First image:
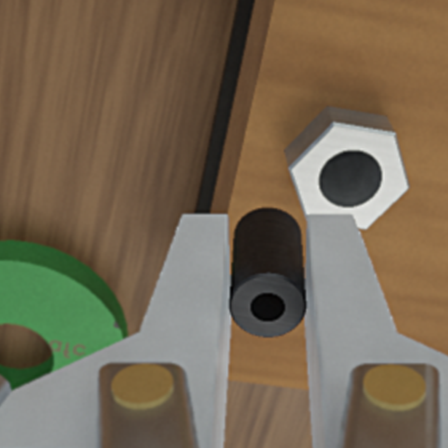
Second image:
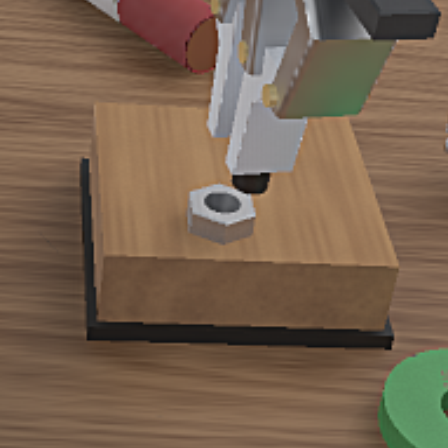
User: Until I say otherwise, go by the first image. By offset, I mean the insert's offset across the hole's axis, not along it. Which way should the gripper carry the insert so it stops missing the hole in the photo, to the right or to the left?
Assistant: It should carry it to the right.
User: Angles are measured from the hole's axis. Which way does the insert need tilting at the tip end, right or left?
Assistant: Left
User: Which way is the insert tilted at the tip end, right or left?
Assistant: Right
